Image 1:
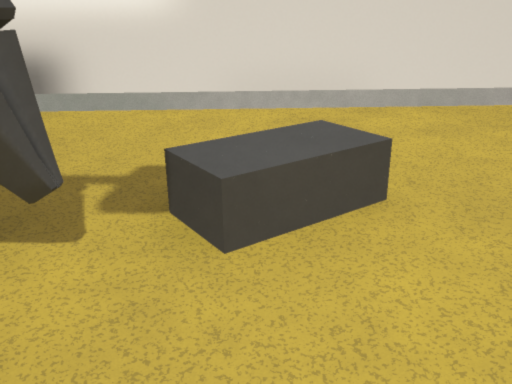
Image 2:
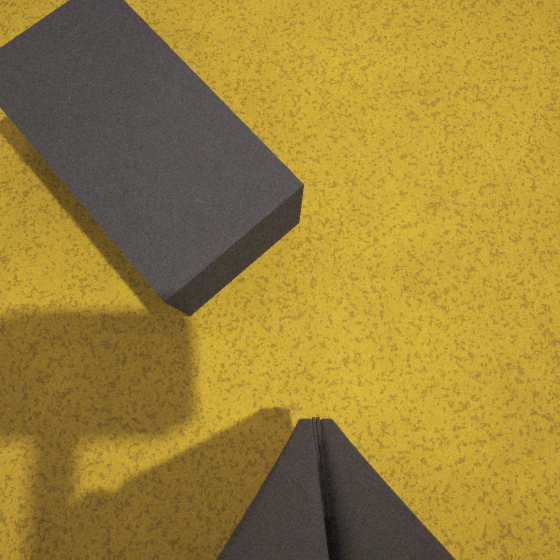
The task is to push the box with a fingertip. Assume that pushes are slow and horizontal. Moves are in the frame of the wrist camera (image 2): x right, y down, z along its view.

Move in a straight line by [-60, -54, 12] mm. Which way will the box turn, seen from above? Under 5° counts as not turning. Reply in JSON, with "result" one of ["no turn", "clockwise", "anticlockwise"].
{"result": "clockwise"}
